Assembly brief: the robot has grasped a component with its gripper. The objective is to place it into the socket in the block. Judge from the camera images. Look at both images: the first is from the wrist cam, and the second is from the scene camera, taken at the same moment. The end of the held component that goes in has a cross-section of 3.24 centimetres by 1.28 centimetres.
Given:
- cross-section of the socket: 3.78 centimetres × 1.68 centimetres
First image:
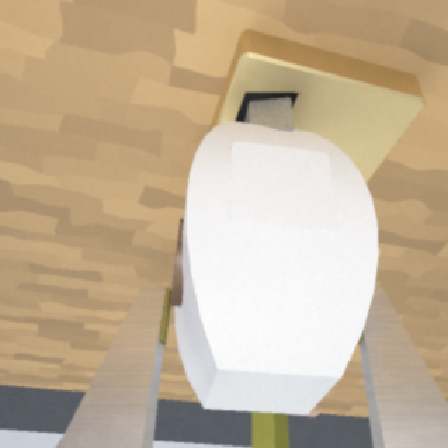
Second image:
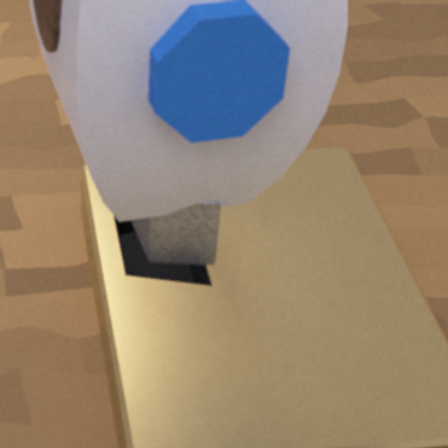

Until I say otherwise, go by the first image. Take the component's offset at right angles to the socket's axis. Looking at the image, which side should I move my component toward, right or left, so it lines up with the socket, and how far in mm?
Left, 1.4 mm
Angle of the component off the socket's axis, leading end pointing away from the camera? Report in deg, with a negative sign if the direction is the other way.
0
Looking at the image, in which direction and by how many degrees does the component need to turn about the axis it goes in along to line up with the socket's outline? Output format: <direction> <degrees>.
clockwise 7
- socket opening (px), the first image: (257, 128)
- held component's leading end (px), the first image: (261, 130)
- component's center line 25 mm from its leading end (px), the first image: (262, 184)
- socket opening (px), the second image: (156, 230)
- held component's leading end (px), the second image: (162, 224)
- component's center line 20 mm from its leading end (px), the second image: (166, 143)
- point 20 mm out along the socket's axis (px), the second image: (160, 150)
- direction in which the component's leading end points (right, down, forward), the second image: [-0.03, 0.75, 0.67]
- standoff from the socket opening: 1.1 mm
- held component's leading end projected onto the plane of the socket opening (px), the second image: (162, 228)
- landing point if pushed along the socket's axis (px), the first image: (261, 128)
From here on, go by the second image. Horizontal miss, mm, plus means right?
1.2 mm
